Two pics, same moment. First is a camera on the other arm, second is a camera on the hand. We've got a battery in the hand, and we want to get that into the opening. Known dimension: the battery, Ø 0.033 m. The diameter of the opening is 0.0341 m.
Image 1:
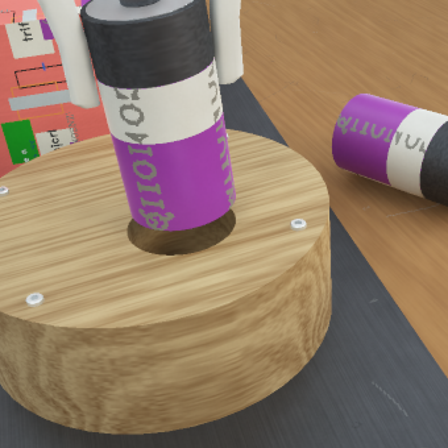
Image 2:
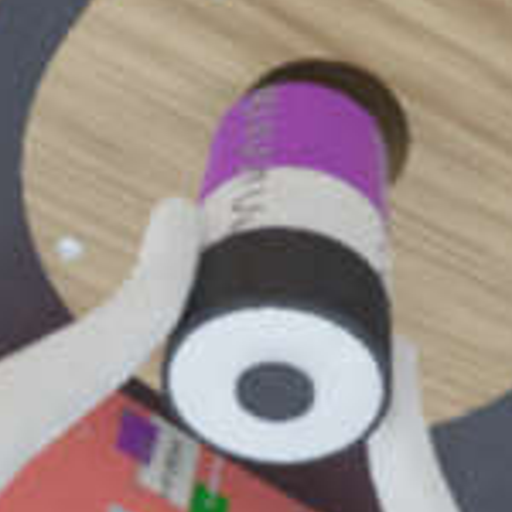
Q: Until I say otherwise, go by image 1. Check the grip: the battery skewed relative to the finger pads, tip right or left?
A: Right
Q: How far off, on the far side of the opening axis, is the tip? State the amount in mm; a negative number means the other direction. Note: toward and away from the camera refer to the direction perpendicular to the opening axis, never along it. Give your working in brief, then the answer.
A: Image 1: tip at (183, 202), opening at (181, 224)
Image 2: tip at (298, 160), opening at (320, 140)
Let g be the gap along the axis, d the offset away from image 1's camera, and s the offset to the right in image 1
s ≈ 1.7 mm
In image 1 it looks 6.4 mm out along the axis: 0.86 g + 0.52 d = 6.4
In image 2 it looks -3.5 mm across the axis (right is positive): -0.59 d - 0.81 s = -3.5
Solving: g = 5.3 mm, d = 3.6 mm
Final answer: 3.6
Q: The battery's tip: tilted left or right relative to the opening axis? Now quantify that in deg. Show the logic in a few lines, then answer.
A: Tip at (183, 202)
50 mm back along its center line: (150, 42)
If it were straight, that would be at (158, 41)
The difference has a component of 7.6 px left
At about 3.72 px/mm, that's 7.6 / 3.72 = 2.0 mm
Its rear end leans asin(2.0 / 50) = 2° that way, so its tip points right
Final answer: Right, 2 degrees
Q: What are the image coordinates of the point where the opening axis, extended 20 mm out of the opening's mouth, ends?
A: (172, 166)
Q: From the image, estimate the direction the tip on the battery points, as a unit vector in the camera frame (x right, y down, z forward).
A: [0.12, 0.76, 0.63]
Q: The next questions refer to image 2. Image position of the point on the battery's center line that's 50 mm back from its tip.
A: (280, 338)
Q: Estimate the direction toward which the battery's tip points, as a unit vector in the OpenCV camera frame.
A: [0.02, -0.43, 0.90]
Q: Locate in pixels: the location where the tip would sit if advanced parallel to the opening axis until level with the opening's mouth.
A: (300, 146)
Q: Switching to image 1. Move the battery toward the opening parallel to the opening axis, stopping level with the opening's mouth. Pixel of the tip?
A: (185, 217)
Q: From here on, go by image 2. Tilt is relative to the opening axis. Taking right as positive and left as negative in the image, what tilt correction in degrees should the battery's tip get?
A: 2°
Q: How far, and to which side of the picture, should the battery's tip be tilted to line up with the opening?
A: 2° to the right
